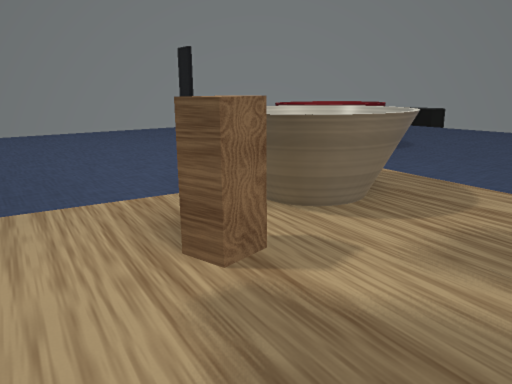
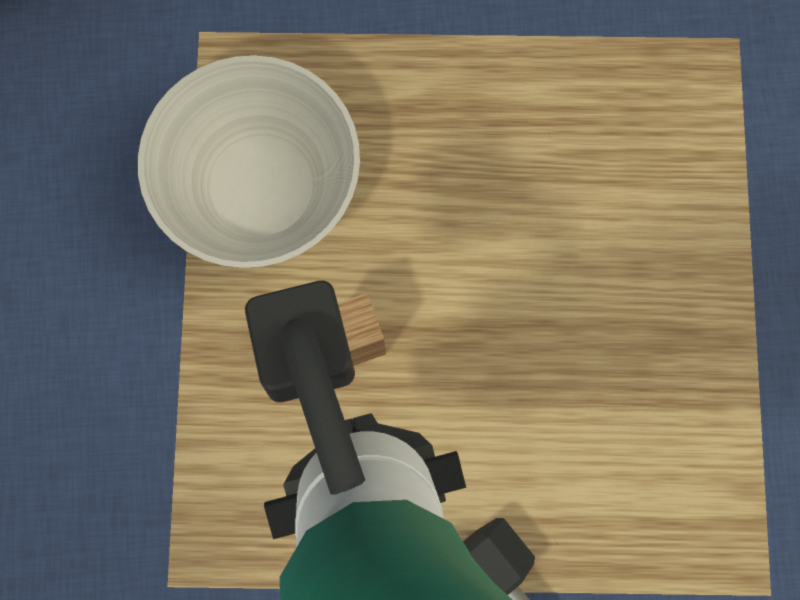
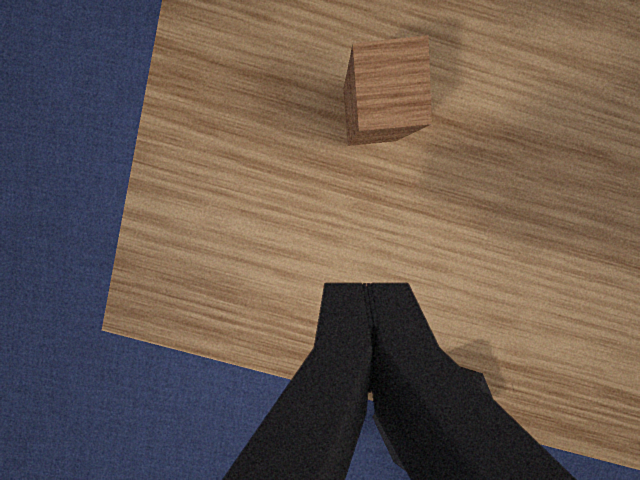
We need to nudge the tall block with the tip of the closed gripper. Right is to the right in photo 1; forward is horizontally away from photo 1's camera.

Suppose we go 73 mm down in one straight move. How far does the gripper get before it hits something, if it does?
All the way
